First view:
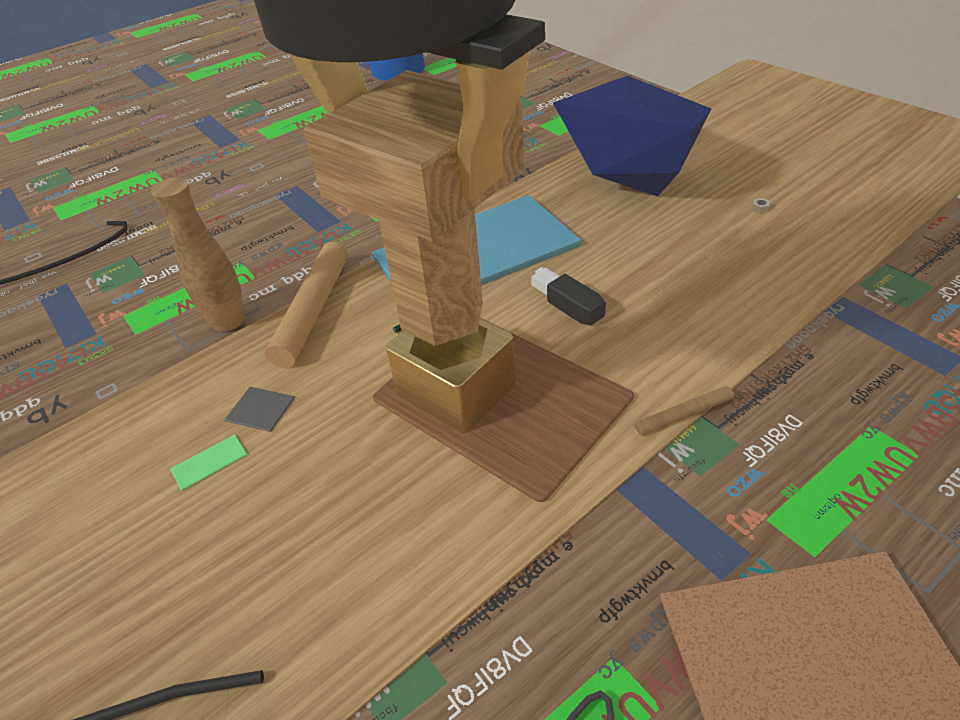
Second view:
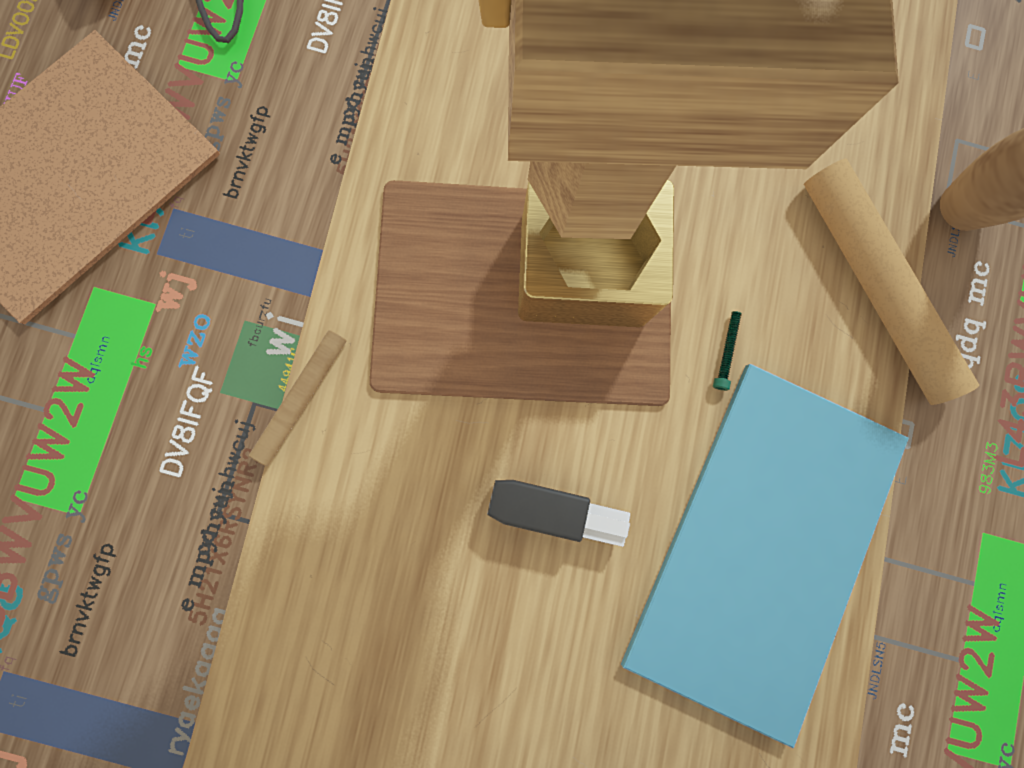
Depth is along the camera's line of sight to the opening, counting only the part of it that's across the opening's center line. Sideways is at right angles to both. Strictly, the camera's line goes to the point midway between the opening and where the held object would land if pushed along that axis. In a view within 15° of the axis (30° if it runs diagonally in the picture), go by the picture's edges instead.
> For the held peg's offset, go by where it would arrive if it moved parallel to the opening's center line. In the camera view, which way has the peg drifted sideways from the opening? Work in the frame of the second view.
To the left

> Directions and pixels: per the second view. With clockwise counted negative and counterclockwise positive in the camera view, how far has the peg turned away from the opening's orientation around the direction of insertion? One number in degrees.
+2.0°

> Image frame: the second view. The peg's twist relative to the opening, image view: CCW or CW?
CCW

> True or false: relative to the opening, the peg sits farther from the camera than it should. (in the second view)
True

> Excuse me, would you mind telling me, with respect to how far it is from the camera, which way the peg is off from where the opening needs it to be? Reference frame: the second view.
Too far from the camera
